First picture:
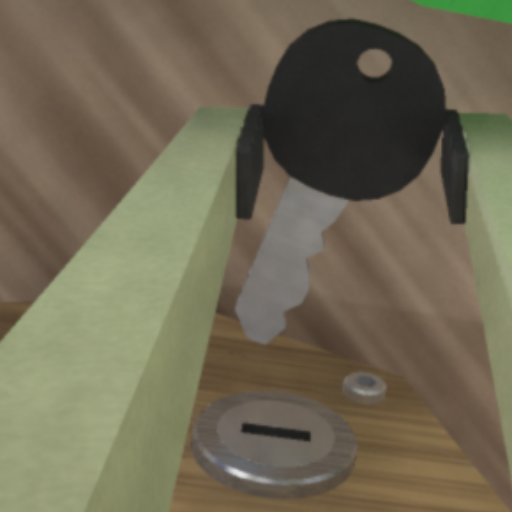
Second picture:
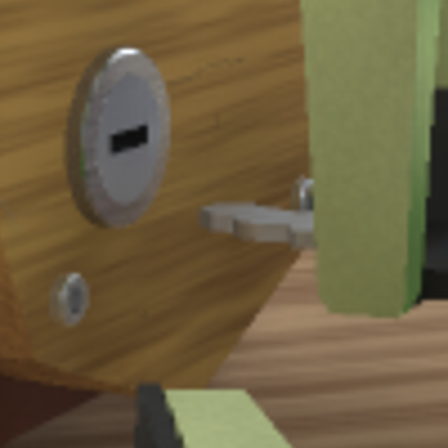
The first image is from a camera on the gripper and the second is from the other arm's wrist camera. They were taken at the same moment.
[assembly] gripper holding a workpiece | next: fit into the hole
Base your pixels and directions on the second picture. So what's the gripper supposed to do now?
Tilt the workpiece's tail end 3 degrees toward the top of the picture and 13 degrees to the far side, pivoting on its tip. Shift the workpiece 7.3 mm toward the top of the picture and 5.6 mm to the near side. Then push it straight in.
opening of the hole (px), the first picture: (276, 432)
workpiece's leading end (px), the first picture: (256, 338)
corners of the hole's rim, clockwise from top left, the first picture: (242, 422), (311, 431), (310, 442), (240, 432)
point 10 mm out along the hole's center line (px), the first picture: (287, 355)
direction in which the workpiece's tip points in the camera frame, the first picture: [-0.38, 0.89, 0.23]
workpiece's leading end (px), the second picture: (207, 214)
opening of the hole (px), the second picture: (129, 139)
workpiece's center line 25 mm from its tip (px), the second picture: (399, 249)
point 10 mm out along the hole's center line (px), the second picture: (212, 146)
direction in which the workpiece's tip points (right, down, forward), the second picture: [-0.67, -0.19, 0.72]
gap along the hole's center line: 7.3 mm
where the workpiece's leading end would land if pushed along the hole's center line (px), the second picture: (147, 208)
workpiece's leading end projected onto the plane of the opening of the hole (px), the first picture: (249, 391)
